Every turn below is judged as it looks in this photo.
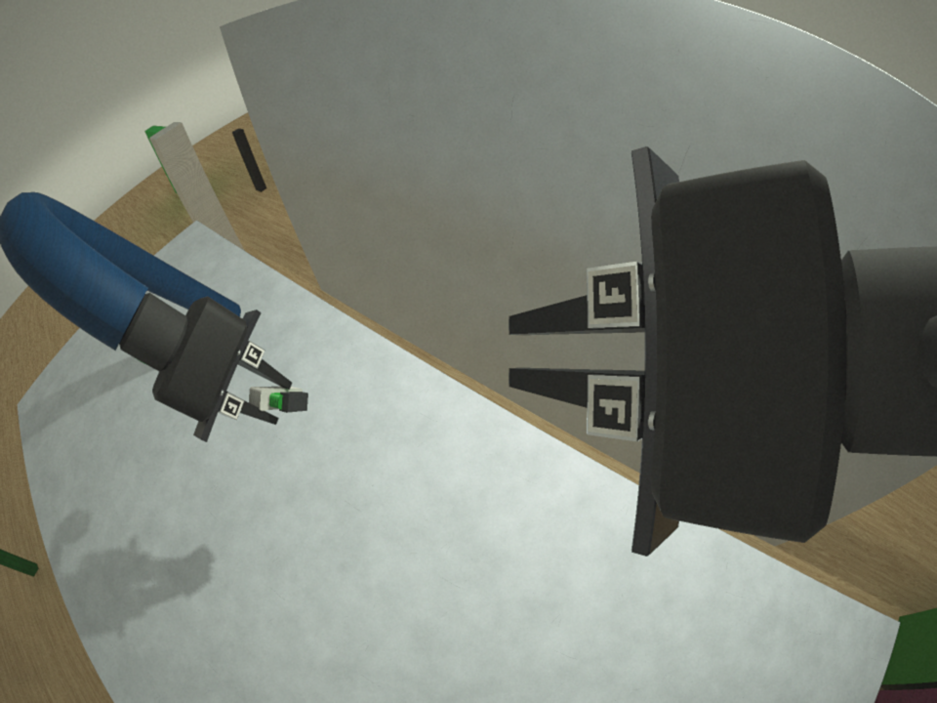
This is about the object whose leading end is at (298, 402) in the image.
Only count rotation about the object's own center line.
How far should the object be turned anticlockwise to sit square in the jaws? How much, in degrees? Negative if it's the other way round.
-23
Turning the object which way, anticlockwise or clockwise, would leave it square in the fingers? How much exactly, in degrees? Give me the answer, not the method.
23° clockwise
